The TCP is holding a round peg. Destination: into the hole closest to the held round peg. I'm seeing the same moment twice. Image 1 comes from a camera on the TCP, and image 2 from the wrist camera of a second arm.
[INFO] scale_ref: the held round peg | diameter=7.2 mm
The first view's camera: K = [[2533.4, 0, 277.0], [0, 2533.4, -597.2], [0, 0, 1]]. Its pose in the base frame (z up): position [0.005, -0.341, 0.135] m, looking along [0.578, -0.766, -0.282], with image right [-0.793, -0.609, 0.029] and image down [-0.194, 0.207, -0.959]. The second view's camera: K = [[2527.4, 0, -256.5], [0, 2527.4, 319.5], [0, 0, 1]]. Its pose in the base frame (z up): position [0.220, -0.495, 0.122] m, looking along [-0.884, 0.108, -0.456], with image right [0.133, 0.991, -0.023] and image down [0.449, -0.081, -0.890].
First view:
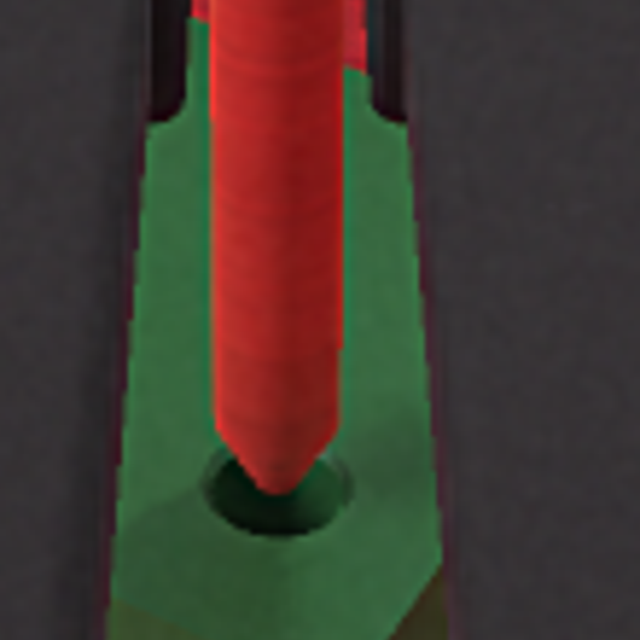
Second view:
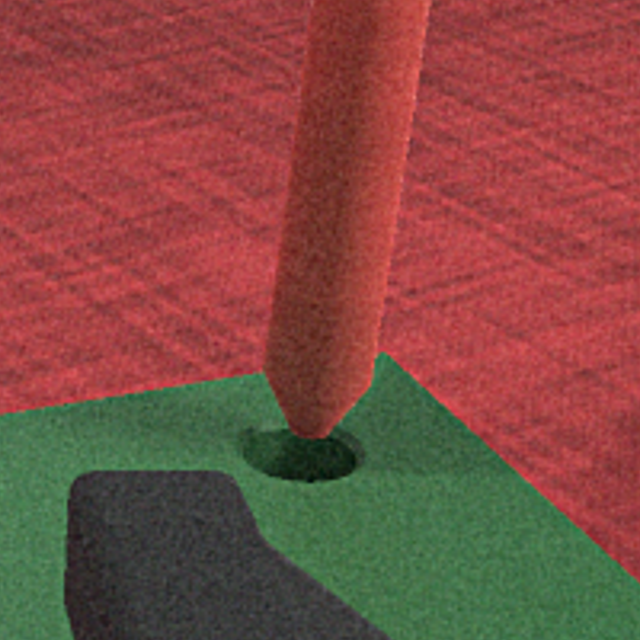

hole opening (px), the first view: x=277, y=483
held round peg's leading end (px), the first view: x=277, y=477
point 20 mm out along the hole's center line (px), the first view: x=287, y=179
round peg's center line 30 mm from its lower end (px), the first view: x=277, y=19
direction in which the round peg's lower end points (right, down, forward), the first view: [0.00, 0.95, 0.32]
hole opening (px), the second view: x=300, y=449
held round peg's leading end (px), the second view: x=308, y=429
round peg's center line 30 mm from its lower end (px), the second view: x=368, y=11
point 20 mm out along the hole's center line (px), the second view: x=324, y=180
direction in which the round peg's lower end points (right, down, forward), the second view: [-0.02, 0.89, 0.45]
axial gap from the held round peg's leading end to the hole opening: 1 mm
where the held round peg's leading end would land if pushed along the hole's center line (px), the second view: x=307, y=444
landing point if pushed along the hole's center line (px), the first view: x=276, y=494
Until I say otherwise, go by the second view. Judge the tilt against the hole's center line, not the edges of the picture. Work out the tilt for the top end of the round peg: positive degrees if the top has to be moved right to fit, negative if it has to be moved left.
-2.6°
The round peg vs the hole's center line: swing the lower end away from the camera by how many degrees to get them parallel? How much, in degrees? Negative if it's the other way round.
1.0
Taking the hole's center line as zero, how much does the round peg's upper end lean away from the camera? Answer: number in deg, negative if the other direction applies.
1.0
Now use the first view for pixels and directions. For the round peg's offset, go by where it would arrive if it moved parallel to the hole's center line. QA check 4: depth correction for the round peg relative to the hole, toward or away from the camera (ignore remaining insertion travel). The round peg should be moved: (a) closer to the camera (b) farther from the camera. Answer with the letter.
b
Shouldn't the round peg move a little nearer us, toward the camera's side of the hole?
No
